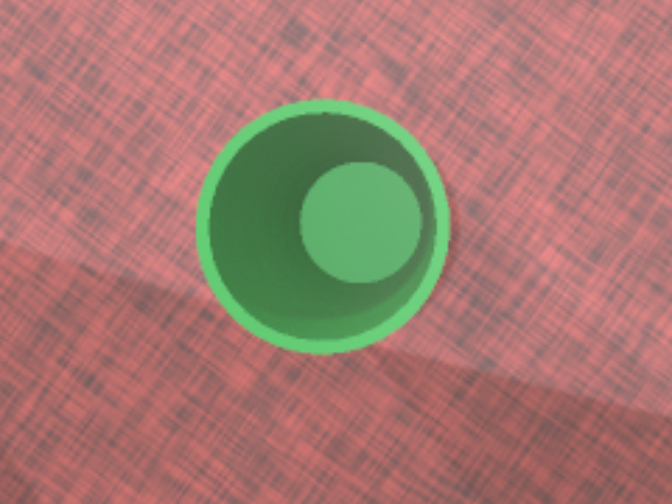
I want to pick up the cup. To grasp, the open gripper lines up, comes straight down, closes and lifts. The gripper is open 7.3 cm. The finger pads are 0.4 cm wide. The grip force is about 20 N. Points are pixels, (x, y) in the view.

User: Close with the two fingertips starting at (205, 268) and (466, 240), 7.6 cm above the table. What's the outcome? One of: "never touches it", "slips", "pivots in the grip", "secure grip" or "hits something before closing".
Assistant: secure grip
